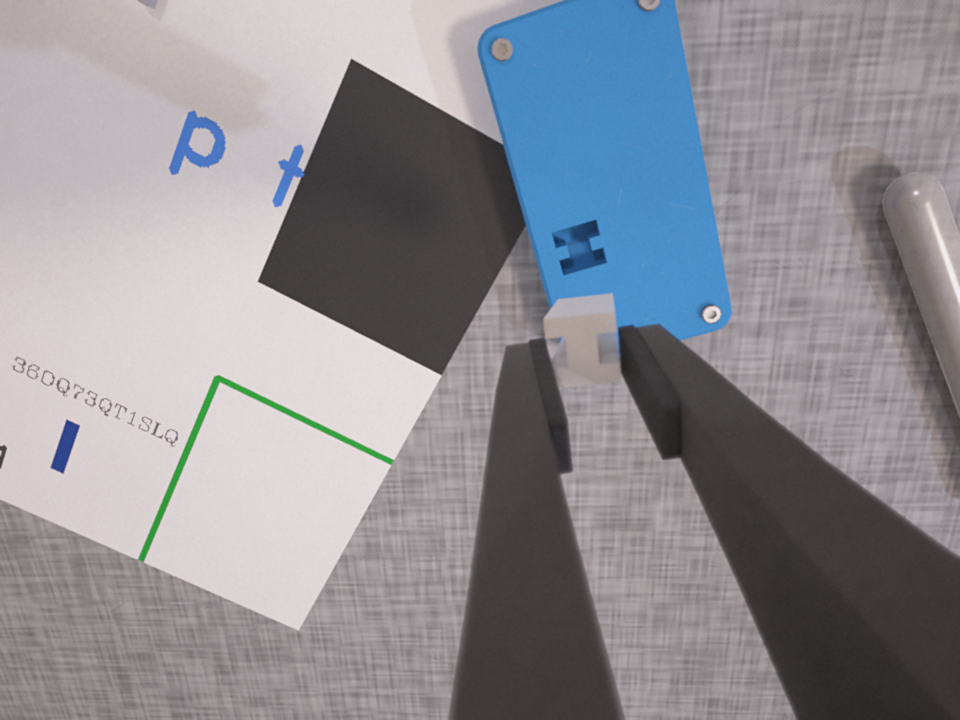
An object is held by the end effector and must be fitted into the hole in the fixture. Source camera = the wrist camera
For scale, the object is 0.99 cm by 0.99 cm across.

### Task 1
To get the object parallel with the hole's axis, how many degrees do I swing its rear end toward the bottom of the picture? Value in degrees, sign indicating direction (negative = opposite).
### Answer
+10
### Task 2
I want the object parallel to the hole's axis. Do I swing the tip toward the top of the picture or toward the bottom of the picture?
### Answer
up
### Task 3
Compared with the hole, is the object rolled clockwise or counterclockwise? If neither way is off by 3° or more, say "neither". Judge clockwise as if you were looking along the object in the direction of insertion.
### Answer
clockwise
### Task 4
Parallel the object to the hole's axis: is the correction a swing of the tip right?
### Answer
no
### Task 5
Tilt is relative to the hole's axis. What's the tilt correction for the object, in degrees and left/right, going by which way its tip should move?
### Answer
8° left
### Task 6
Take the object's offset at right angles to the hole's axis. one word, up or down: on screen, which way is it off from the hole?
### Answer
down
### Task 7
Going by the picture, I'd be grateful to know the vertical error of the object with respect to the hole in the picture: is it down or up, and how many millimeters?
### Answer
Down, 4.8 mm
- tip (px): [587, 323]
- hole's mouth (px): [579, 247]
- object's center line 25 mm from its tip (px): [583, 345]
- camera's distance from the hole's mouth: 16.5 cm
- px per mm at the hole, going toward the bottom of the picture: 4.1
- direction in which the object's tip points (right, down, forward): [0.19, -0.18, 0.97]
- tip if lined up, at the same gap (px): [603, 297]
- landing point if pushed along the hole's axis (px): [568, 267]
